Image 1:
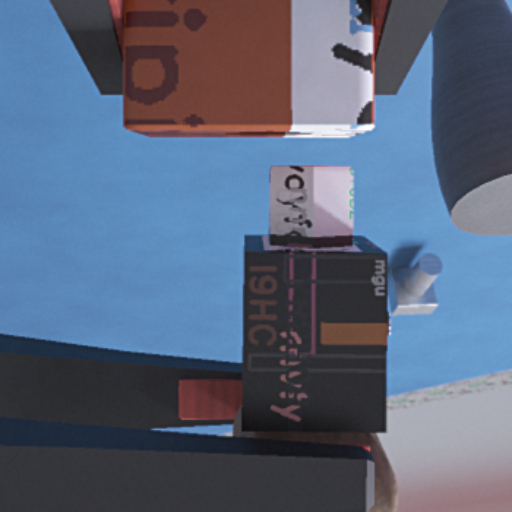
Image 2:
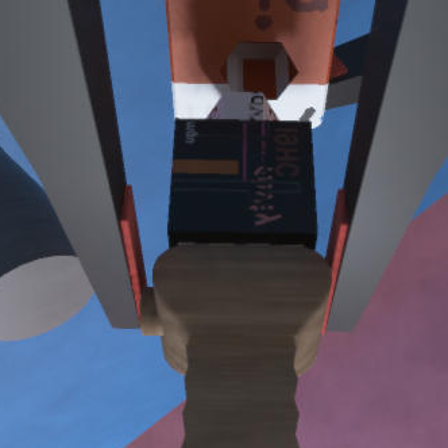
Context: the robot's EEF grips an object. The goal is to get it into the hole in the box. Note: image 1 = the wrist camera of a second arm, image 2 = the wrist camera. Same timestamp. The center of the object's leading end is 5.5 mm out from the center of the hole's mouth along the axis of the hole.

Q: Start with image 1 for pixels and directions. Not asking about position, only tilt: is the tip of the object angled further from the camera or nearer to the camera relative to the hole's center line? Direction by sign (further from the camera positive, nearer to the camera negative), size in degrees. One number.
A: -1

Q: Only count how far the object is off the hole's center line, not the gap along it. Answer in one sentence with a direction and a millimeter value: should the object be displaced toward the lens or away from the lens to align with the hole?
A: It should be displaced 3.8 mm toward the lens.

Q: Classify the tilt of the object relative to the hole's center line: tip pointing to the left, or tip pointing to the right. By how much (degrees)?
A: Right, 1°

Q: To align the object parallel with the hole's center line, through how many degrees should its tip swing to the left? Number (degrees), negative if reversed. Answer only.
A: 1
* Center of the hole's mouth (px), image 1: [268, 133]
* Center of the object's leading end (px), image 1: [310, 165]
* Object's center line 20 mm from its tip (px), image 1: [308, 281]
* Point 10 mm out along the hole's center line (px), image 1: [268, 192]
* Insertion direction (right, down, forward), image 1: [0.00, -1.00, 0.05]
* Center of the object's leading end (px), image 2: [242, 117]
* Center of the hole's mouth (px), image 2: [259, 72]
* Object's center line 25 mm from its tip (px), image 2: [242, 205]
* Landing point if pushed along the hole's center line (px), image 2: [242, 99]
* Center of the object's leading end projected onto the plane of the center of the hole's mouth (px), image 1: [310, 134]

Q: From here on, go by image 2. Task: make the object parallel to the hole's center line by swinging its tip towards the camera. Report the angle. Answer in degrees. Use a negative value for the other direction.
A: 1

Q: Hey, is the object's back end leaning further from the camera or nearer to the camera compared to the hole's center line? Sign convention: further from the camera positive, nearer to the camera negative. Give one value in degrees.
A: -1

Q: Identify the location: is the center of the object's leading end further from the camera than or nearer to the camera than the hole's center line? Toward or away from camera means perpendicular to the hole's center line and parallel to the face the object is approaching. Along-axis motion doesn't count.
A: Further

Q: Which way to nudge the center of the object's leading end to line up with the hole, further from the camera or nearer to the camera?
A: Nearer

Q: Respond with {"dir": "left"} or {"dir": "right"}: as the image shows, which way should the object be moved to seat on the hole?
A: {"dir": "right"}

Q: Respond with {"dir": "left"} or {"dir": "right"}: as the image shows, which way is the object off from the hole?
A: {"dir": "left"}
